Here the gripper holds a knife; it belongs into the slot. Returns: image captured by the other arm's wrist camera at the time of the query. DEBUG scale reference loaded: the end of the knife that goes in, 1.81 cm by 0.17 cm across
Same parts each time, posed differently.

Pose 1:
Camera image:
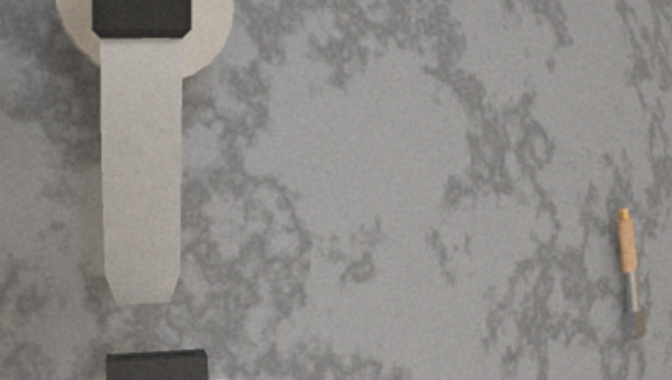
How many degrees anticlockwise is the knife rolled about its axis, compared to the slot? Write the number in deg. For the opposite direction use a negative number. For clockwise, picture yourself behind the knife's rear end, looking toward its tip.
2
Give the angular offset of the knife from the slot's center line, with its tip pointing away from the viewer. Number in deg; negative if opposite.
14
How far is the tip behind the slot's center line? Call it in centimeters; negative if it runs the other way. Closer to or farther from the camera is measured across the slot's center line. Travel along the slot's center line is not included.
0.37

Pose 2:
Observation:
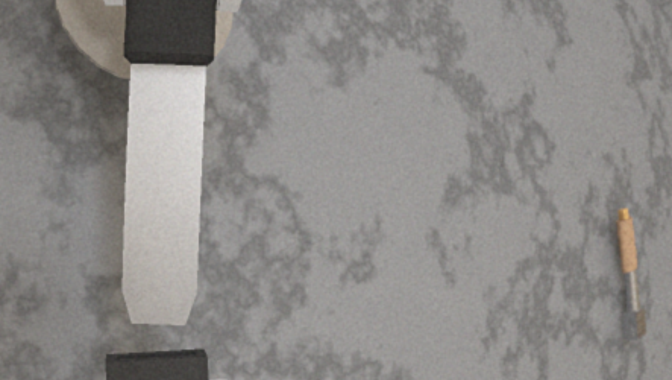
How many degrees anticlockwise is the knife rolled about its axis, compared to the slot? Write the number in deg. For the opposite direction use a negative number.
-3
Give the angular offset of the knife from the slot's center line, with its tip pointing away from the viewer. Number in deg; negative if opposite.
0
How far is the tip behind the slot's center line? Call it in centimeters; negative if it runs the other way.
0.27

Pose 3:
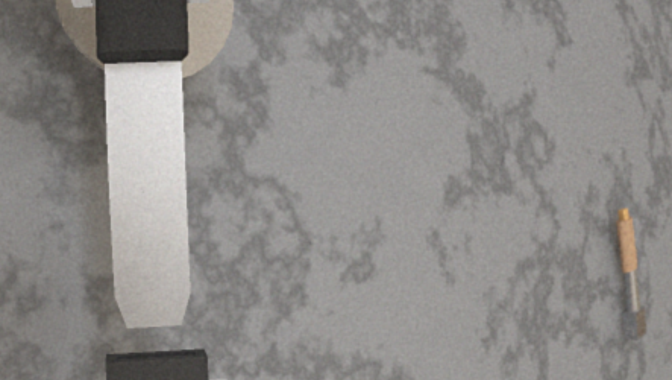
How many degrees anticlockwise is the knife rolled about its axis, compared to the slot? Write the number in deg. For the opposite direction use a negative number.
0
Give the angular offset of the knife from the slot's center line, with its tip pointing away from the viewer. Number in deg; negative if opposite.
0
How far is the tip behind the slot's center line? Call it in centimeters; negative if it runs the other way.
0.00

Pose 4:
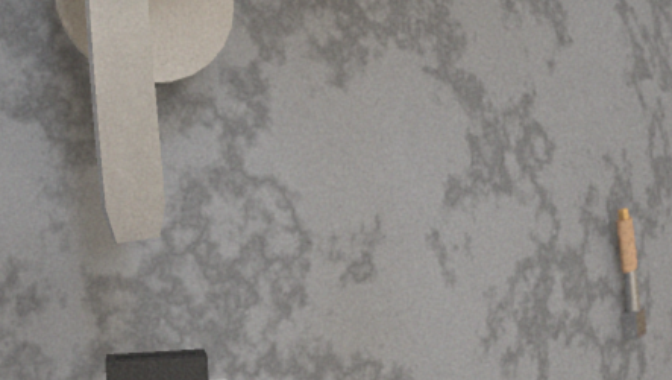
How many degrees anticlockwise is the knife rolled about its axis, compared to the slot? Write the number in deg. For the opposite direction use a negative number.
39
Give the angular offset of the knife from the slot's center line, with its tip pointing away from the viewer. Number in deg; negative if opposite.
-1
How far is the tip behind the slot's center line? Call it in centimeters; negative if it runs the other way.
-0.01

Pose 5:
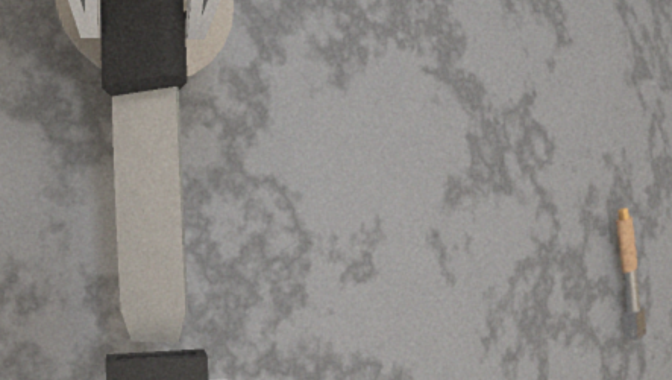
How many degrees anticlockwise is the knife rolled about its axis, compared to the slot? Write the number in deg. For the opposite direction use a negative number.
-28
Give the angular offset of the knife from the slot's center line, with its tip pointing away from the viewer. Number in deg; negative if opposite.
-4
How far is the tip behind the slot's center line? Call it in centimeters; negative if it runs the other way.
0.60

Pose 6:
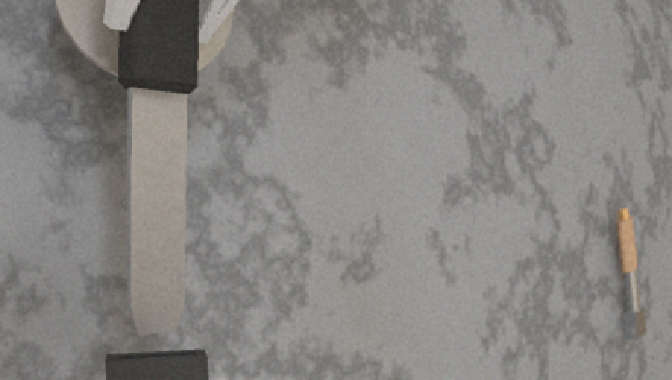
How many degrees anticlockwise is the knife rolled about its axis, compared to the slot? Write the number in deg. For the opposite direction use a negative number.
37
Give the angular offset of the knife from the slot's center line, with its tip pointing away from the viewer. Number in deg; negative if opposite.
0
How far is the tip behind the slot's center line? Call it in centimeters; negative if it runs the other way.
1.45

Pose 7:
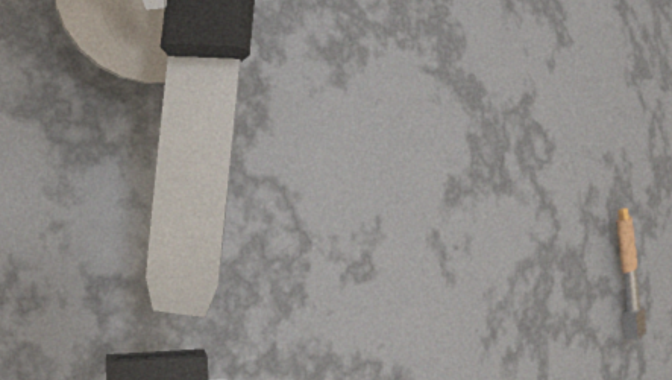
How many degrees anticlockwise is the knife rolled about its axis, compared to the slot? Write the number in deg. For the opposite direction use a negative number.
-19
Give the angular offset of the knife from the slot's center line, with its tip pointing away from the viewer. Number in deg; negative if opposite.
-2
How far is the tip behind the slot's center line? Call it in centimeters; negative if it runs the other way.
0.27

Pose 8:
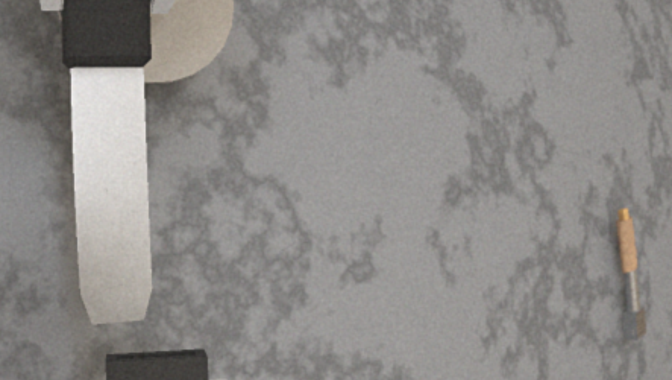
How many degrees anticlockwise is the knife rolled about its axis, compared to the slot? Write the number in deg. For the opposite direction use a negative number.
11
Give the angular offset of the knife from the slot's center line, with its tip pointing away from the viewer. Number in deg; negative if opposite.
0
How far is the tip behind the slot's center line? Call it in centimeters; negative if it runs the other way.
0.62
